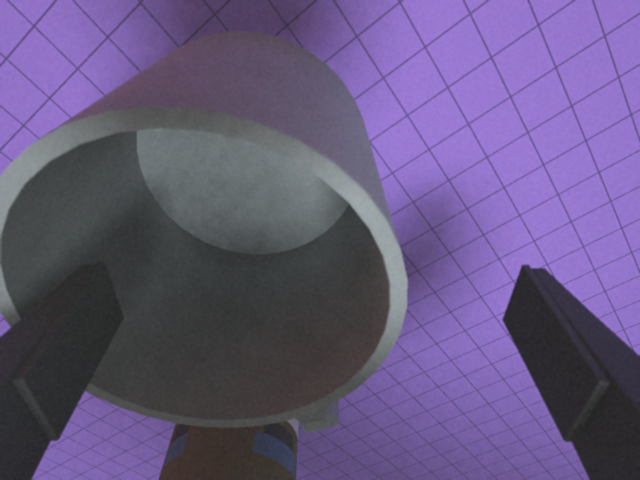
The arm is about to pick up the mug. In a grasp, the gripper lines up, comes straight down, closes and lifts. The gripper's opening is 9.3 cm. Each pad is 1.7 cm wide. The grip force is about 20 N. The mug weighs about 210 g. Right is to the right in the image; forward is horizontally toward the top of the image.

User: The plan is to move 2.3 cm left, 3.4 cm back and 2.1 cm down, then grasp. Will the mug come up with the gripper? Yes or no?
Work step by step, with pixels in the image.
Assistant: Open fingertips: [99, 328] and [389, 329]
Their height above the table: 4.7 cm
Way in: clear.
The fingers overlap it by 3.1 cm from their tips.
Width at the pads: 6.0 cm
Once gripped, the pads press on it head-on.
Weight: about 210 g
Center of mass: [246, 218], 3.2 cm horizontally from the middle of where it's gripped
The pads can hold that.
Answer: Yes

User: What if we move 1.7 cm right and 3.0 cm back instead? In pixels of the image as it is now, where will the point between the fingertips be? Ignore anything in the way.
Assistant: [375, 373]

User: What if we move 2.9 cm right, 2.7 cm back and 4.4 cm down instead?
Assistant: [396, 267]

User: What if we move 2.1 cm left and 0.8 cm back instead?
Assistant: [229, 317]

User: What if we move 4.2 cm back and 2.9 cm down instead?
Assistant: [315, 326]

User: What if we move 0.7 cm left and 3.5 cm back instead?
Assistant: [290, 386]

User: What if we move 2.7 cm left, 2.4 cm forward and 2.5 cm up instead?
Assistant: [138, 283]

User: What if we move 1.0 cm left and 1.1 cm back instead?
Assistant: [274, 325]
